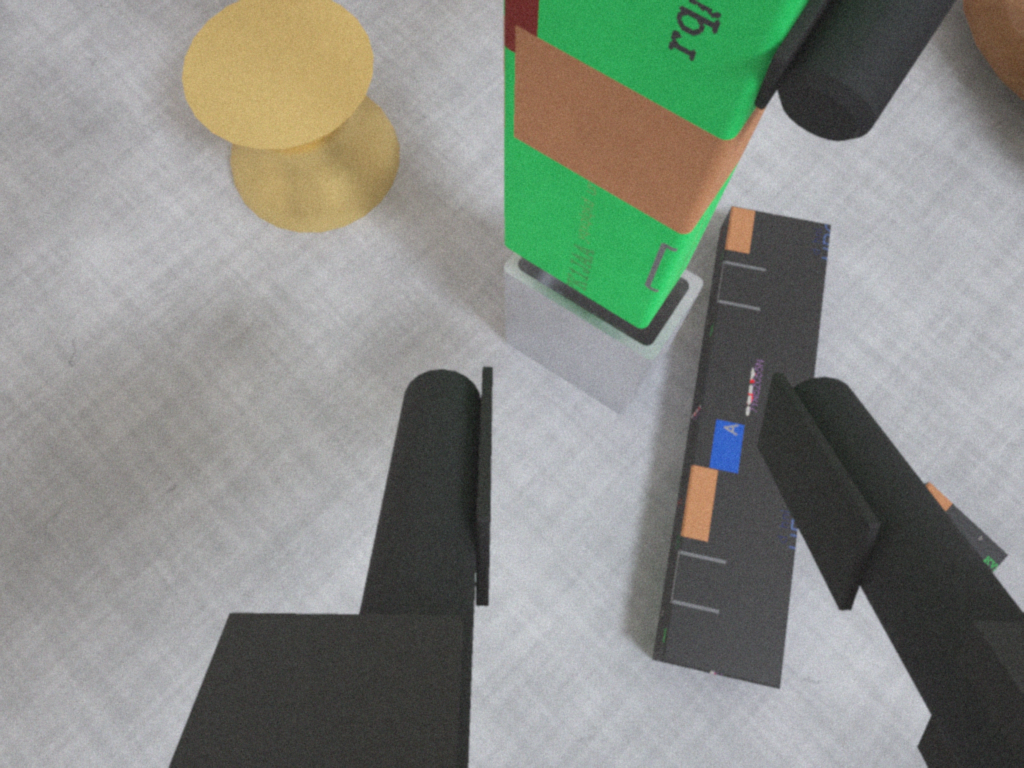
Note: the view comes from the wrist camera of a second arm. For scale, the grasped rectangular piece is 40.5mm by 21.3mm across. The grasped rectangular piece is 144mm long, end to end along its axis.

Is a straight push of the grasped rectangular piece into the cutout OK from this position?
Not yet. Shift the grasped rectangular piece 3.2 mm to the right and 2.1 mm further from the camera. Then slide it straight in.
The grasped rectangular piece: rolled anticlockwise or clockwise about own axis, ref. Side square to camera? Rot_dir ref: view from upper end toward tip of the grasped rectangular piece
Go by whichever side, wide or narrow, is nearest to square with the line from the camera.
clockwise
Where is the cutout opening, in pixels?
(603, 275)
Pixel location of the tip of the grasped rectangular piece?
(594, 253)
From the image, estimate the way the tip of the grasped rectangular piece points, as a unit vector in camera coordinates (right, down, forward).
[-0.01, 0.30, 0.96]
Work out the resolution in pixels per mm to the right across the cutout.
3.8
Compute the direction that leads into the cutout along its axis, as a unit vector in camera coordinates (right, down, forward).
[0.00, 0.30, 0.95]
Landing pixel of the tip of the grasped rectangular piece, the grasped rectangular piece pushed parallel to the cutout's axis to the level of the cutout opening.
(589, 279)
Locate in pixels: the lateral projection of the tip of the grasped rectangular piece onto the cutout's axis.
(609, 248)
